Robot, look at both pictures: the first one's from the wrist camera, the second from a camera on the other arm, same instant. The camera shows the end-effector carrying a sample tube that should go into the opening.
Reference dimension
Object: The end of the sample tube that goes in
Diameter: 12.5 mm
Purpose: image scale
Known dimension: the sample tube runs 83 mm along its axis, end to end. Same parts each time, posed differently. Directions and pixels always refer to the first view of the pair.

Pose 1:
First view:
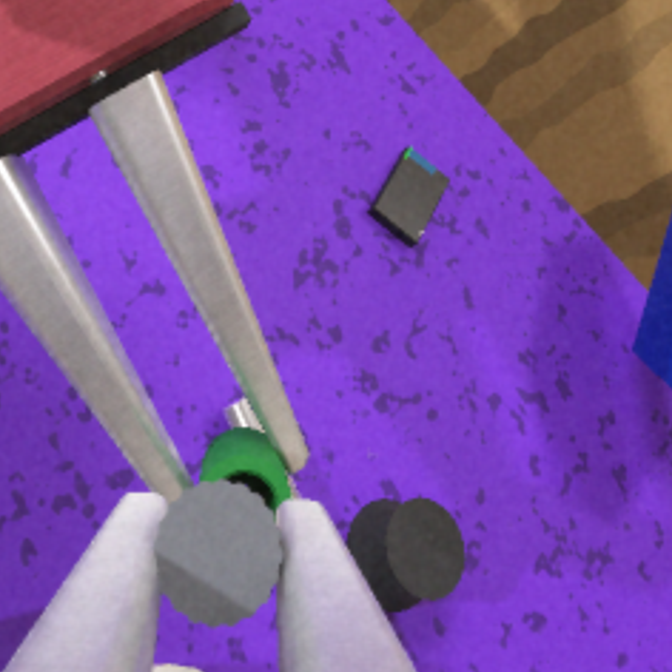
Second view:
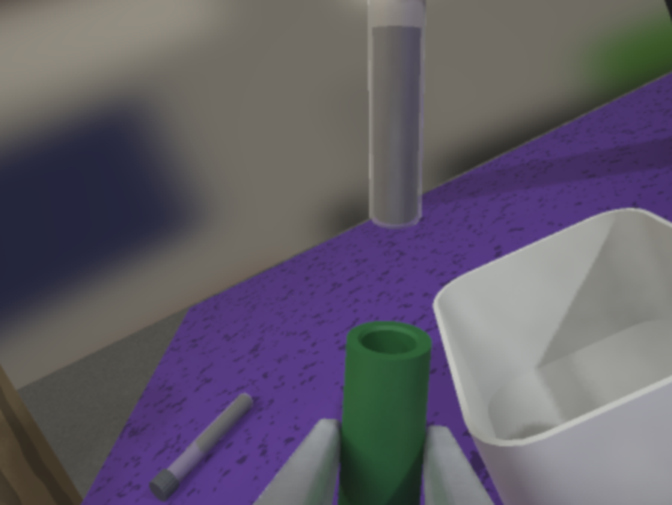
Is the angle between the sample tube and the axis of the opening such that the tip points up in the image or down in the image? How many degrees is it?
Down, 11°

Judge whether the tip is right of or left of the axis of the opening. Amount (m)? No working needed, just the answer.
0.0000 m

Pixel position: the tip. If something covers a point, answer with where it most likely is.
(246,539)

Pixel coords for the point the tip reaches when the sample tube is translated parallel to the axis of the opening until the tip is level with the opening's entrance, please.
(244,506)

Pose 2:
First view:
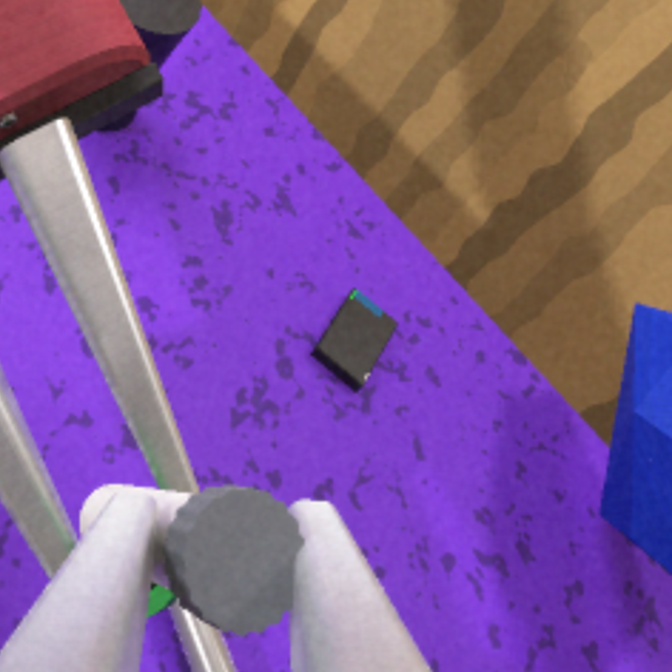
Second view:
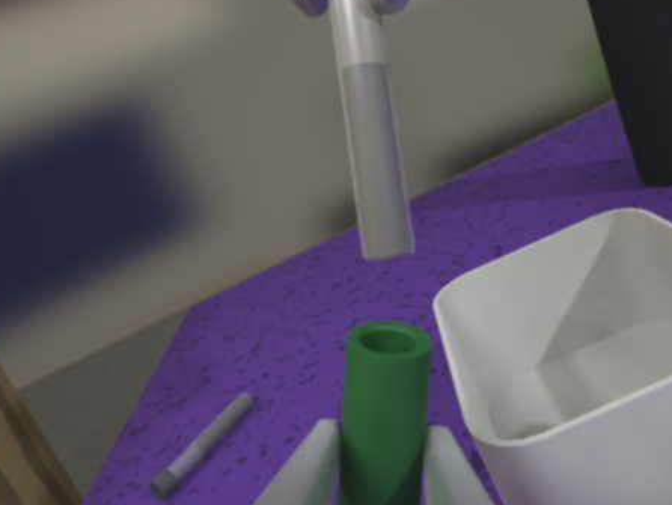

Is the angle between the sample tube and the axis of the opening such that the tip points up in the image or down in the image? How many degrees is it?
Up, 5°

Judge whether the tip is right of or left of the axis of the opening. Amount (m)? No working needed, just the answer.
Left, 0.0022 m

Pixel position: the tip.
(111,520)

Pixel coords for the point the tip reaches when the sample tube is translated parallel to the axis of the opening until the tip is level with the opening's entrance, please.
(122,526)

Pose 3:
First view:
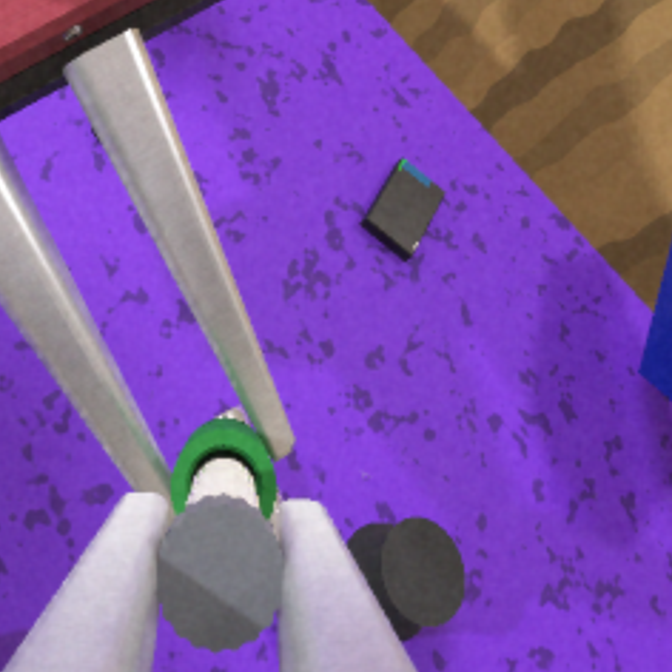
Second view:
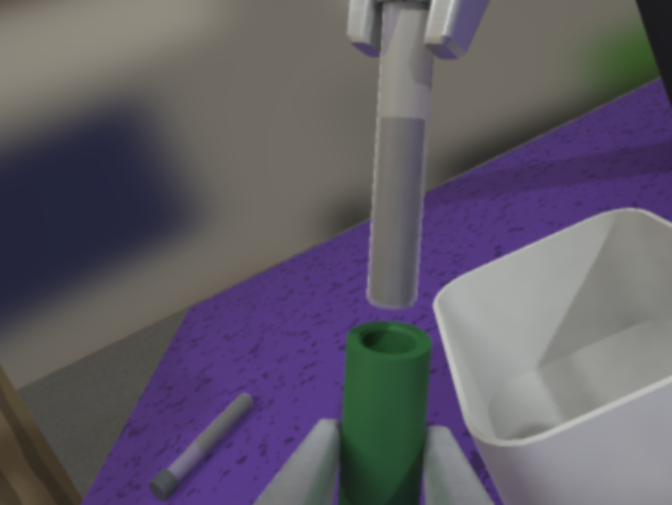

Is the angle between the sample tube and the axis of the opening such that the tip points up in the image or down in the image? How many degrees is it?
0°

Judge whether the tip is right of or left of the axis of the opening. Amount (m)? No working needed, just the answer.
0.0000 m

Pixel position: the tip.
(223,493)

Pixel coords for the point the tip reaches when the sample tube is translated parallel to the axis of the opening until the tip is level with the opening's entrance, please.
(223,487)

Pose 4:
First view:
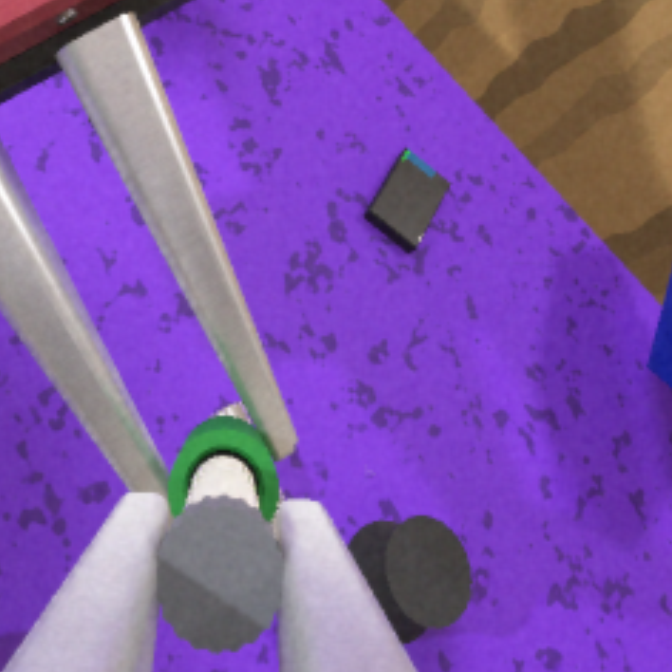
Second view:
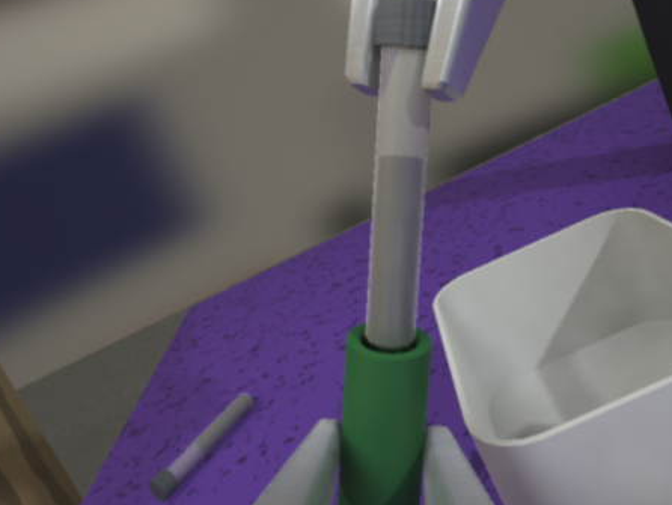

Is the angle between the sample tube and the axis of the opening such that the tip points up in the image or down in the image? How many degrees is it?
0°

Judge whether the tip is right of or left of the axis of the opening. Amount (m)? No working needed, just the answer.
Left, 0.0001 m

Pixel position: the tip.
(222,491)

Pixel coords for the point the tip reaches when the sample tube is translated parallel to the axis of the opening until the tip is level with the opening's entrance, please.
(223,490)

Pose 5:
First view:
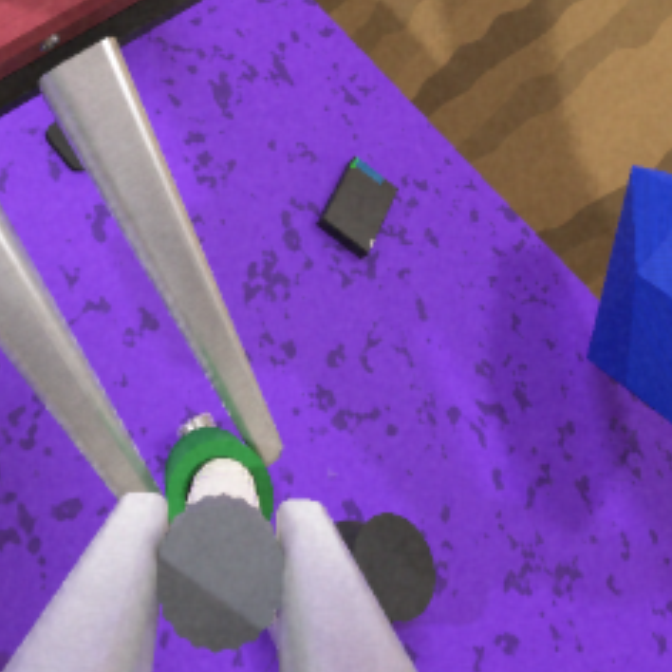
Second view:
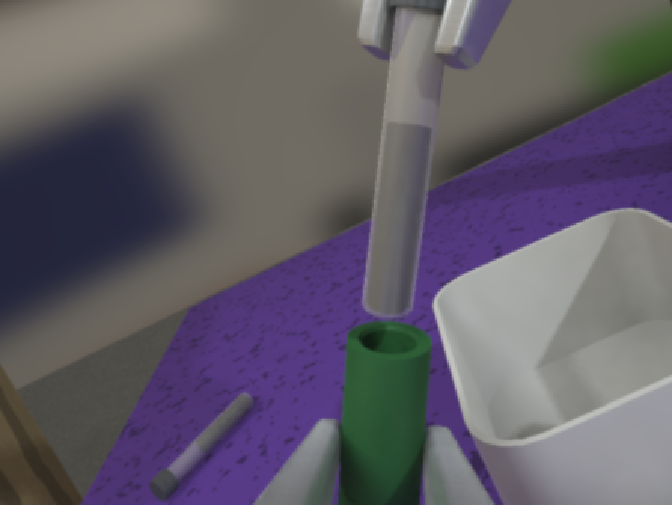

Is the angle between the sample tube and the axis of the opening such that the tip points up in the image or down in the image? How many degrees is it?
0°

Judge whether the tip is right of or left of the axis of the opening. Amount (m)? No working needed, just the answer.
0.0000 m

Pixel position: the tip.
(223,493)

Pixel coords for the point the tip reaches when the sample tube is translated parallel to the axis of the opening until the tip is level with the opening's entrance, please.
(220,488)
